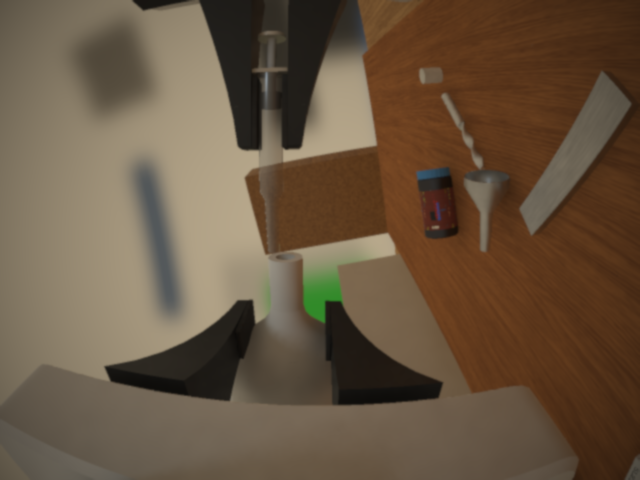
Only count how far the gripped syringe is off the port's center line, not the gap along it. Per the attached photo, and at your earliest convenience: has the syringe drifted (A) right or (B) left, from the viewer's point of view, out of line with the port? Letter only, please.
B
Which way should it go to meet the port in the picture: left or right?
Right
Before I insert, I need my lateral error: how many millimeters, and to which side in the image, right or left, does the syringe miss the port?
5 mm, left
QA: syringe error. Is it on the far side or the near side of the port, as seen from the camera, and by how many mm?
Near side, 3 mm
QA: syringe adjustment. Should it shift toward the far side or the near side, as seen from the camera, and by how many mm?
Far side, 3 mm
